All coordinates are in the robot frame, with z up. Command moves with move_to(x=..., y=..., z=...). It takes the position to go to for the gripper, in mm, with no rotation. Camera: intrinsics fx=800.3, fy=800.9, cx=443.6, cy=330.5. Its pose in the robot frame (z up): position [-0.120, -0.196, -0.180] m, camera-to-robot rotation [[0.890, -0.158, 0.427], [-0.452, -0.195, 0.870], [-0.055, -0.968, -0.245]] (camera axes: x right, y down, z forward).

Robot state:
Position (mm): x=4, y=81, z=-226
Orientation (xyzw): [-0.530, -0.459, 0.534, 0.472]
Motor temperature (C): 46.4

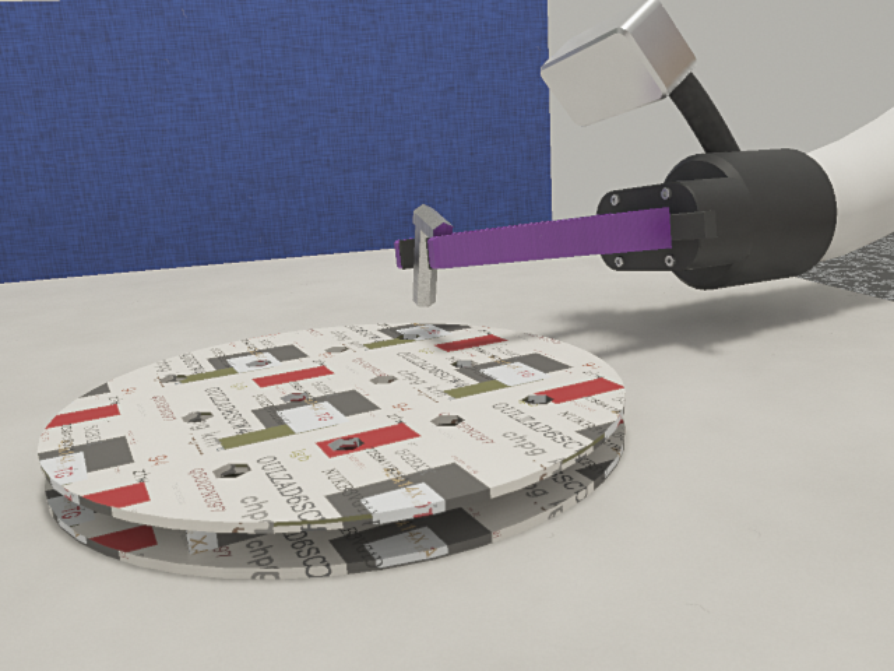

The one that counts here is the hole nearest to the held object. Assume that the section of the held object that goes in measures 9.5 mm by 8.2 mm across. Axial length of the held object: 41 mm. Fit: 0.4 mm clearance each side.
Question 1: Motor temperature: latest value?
46.4 C

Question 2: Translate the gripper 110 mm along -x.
move_to(x=-106, y=81, z=-226)
